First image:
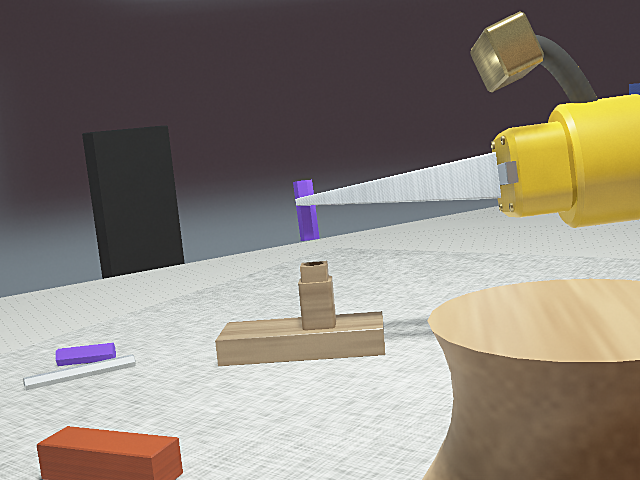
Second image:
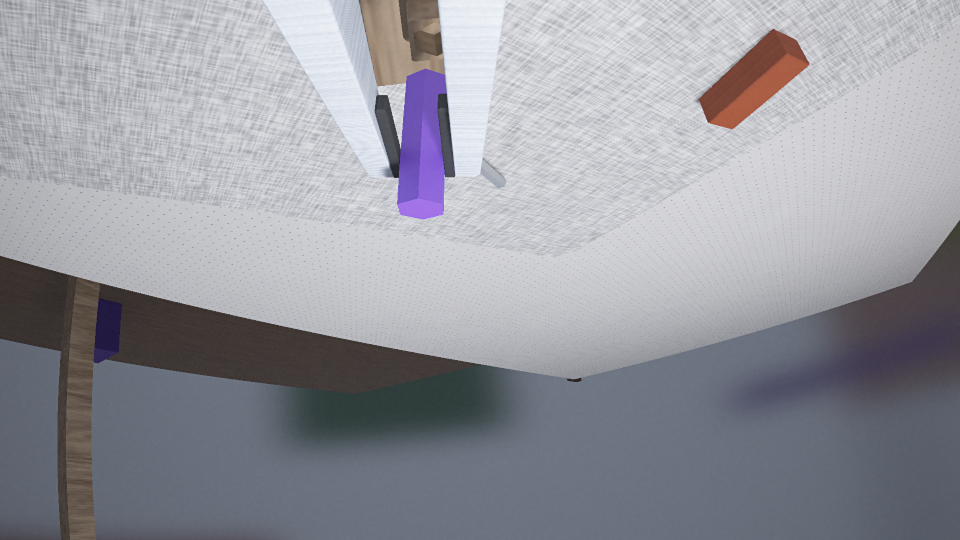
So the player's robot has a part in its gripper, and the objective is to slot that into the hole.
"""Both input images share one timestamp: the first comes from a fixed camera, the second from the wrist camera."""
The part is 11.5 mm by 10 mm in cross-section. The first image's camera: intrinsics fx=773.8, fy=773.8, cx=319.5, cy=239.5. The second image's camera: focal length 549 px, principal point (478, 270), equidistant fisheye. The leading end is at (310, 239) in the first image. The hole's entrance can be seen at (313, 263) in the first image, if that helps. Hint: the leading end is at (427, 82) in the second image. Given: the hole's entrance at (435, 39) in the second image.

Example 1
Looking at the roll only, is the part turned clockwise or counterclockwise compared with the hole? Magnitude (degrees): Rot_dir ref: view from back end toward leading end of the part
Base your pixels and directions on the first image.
Counterclockwise, 1°

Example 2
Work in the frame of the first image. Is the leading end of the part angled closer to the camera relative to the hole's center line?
Yes

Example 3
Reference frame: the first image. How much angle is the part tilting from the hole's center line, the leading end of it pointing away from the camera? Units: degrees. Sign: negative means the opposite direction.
-7

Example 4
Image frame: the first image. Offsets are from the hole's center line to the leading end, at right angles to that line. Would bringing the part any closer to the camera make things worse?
No

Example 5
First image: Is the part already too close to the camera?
No

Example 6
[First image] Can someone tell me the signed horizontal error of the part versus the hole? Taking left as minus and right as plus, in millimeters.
-1 mm

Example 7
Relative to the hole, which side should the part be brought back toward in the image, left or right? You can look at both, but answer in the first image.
Right

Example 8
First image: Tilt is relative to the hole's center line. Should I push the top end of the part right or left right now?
Right
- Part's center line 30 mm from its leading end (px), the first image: (303, 190)
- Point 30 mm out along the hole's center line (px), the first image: (309, 214)
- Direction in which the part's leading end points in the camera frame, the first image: [0.13, 0.99, 0.03]
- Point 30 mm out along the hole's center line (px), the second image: (446, 127)
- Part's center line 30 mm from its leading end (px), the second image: (421, 186)
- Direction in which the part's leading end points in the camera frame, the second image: [0.00, -0.95, 0.31]
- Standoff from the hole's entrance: 14 mm
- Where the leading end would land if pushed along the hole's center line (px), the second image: (423, 43)
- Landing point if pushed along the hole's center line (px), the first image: (312, 262)

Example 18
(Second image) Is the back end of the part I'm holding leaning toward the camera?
No.

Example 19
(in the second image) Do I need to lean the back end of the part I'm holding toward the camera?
Yes.
